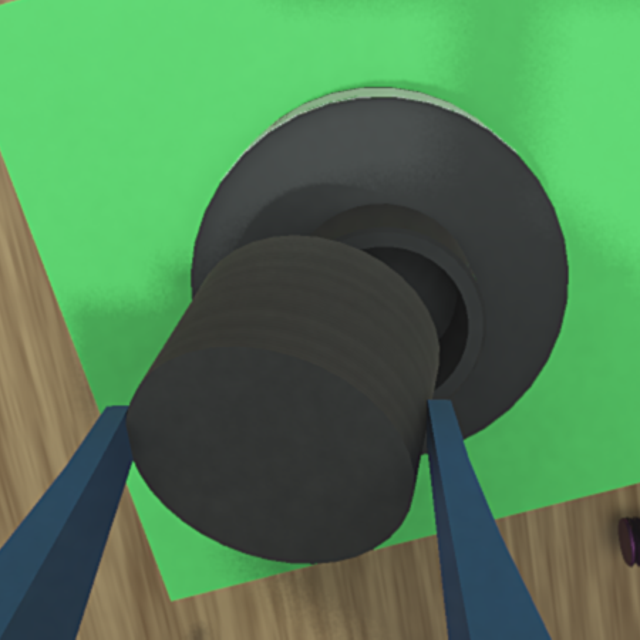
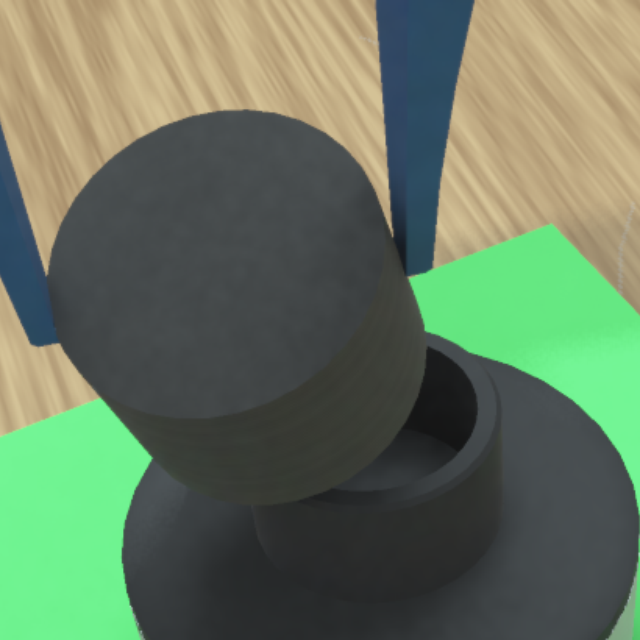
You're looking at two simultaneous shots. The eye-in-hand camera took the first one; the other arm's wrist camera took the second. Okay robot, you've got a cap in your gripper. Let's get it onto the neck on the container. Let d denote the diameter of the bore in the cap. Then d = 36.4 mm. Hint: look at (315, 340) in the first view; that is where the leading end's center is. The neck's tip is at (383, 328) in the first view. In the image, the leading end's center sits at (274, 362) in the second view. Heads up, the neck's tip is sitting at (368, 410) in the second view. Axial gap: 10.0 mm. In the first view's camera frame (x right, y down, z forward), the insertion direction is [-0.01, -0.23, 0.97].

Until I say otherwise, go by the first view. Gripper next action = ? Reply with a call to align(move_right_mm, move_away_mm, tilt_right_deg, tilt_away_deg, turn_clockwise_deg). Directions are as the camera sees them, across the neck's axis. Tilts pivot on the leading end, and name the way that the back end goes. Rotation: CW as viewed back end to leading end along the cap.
align(11.2, 1.5, 11, -18, 0)
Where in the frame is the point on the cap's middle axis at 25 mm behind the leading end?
(269, 458)
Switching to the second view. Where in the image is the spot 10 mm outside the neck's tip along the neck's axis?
(362, 354)
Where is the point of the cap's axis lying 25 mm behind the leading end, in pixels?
(216, 263)
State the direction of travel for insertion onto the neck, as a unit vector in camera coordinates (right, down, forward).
[0.04, 0.64, 0.77]
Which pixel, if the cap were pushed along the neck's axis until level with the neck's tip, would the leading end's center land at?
(283, 417)
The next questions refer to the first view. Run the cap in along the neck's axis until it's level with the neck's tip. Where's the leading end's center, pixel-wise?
(318, 319)
